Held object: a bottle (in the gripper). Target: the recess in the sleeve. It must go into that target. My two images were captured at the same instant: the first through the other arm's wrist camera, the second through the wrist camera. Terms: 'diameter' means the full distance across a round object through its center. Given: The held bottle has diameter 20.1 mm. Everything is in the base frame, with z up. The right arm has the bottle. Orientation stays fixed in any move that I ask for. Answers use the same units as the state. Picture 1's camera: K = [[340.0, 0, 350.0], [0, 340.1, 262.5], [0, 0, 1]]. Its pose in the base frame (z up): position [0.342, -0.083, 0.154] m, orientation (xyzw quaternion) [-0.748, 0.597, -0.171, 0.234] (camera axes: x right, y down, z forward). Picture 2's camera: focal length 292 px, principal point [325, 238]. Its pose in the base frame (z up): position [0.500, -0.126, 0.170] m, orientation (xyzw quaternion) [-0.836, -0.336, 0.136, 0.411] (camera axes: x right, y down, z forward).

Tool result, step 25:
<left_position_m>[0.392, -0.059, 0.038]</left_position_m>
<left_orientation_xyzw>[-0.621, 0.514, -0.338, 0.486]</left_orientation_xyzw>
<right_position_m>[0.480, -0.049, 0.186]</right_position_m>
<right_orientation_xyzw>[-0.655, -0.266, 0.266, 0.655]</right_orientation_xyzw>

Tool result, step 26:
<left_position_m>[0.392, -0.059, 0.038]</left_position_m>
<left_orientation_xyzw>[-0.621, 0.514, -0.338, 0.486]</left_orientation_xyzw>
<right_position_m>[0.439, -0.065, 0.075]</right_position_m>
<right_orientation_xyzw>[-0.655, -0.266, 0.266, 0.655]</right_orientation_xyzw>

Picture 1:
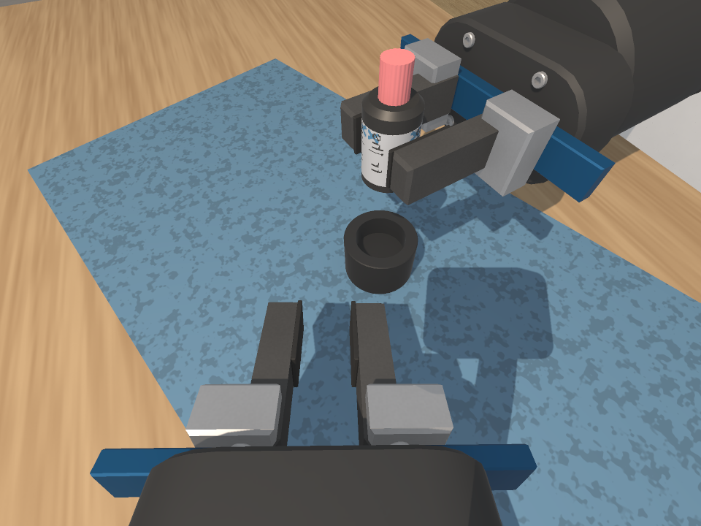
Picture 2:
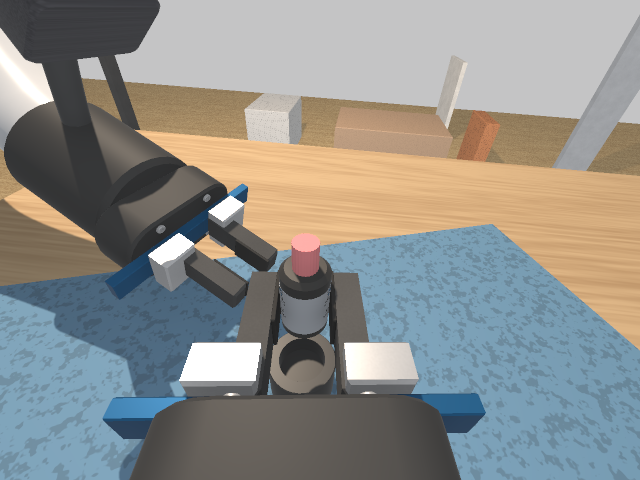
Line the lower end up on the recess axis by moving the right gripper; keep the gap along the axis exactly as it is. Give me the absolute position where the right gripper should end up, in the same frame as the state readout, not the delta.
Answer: [0.437, -0.065, 0.075]
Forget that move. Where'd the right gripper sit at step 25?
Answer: [0.480, -0.049, 0.186]
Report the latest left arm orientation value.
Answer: [-0.621, 0.514, -0.338, 0.486]
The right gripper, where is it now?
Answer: [0.439, -0.065, 0.075]
